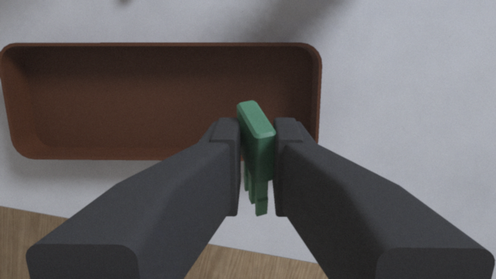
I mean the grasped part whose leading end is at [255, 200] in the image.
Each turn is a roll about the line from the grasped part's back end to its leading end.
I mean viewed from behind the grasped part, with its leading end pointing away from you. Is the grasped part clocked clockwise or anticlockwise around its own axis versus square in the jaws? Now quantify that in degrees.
20° anticlockwise
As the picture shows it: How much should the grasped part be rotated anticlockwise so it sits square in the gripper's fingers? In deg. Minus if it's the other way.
-20
